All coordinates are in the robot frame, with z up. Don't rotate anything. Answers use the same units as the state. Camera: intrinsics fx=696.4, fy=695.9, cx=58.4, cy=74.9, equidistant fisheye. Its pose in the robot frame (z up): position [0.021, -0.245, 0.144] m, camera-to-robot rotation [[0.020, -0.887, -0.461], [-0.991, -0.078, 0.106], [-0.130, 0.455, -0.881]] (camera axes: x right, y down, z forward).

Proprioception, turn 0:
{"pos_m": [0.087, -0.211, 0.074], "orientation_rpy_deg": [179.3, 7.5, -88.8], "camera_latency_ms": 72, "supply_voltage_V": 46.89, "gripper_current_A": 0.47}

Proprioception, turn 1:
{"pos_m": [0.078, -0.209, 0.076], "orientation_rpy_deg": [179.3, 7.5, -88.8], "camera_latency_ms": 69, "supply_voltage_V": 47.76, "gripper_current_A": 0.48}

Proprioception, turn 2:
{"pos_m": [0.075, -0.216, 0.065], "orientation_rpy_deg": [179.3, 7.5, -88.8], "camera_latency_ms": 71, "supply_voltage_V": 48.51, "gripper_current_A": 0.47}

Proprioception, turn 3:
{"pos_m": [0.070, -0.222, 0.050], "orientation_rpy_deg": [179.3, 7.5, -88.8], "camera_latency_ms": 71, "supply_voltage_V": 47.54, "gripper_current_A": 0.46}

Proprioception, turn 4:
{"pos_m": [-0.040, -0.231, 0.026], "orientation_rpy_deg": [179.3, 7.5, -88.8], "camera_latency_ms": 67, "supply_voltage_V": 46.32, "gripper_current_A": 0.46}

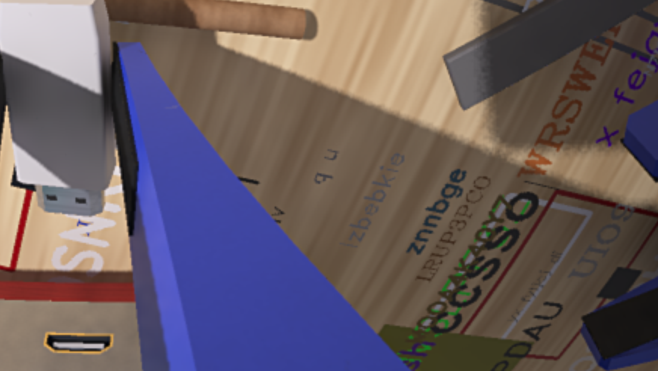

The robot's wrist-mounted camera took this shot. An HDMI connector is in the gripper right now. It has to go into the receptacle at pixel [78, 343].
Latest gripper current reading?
0.46 A

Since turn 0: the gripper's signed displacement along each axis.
[-0.127, -0.020, -0.048]

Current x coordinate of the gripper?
-0.040

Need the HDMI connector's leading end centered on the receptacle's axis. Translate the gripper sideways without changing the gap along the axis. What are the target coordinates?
[-0.040, -0.231, 0.038]
